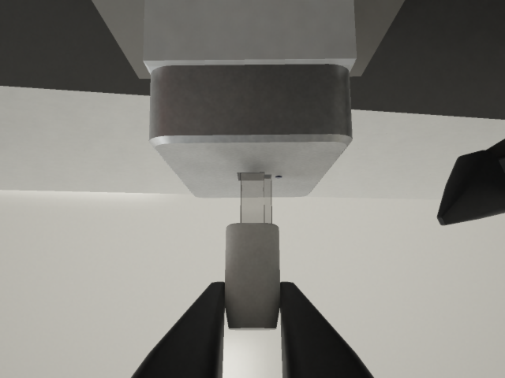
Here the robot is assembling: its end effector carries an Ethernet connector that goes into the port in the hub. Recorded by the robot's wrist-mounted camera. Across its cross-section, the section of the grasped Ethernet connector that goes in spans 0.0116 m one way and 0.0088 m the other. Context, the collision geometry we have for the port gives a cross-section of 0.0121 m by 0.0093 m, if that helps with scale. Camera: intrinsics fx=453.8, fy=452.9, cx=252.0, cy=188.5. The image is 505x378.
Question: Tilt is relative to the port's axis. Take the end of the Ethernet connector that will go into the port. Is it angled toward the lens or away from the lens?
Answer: Away from the lens
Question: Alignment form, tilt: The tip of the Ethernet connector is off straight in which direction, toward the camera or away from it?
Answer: The tip is off straight by 10° away from the camera.
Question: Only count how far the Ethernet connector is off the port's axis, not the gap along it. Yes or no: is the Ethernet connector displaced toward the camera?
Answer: Yes
